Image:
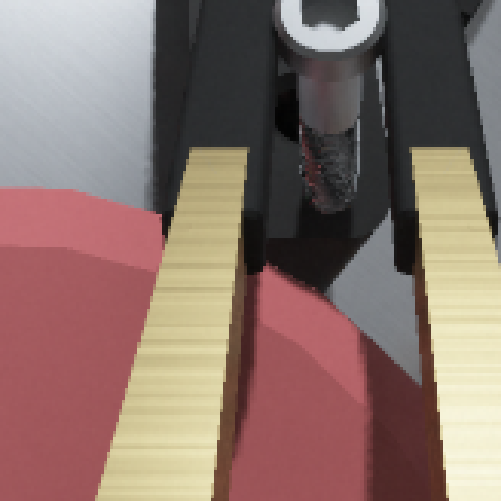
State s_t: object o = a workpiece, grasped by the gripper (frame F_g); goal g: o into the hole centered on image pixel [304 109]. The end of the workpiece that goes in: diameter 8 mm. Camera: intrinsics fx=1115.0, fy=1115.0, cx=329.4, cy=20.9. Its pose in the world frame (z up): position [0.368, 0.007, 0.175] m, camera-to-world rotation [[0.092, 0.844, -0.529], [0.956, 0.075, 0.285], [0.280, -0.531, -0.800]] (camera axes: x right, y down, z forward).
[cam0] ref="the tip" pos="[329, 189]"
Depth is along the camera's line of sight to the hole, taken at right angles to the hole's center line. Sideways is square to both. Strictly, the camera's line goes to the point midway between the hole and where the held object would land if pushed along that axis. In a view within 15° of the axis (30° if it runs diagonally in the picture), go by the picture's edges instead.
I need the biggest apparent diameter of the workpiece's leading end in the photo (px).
53
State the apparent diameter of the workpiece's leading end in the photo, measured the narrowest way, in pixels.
49
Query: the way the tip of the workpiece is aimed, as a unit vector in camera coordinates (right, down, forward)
[0.00, 0.55, 0.84]
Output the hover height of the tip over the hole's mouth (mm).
1
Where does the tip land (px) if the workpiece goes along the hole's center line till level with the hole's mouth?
[327, 192]
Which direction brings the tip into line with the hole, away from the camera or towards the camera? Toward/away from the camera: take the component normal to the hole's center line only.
away
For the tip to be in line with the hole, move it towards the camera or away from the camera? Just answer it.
away
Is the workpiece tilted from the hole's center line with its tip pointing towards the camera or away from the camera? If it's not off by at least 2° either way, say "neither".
away
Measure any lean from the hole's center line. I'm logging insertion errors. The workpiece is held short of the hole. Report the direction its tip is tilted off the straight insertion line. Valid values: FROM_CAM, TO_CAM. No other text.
FROM_CAM
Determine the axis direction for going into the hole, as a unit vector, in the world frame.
[0.00, 0.00, -1.00]
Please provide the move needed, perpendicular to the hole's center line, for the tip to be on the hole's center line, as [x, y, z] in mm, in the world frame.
[-13.3, -2.4, 0.0]
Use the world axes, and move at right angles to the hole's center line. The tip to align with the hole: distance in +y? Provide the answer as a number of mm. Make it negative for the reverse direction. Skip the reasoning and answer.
-2
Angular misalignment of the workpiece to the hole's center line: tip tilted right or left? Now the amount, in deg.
14° right
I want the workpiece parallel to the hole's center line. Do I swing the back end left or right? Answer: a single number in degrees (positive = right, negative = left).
14
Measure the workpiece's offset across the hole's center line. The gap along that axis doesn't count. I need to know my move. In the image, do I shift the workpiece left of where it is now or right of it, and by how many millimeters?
Left of it, 9 mm
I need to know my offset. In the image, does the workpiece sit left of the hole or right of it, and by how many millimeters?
Right of it, 9 mm
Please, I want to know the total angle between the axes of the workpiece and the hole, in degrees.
16
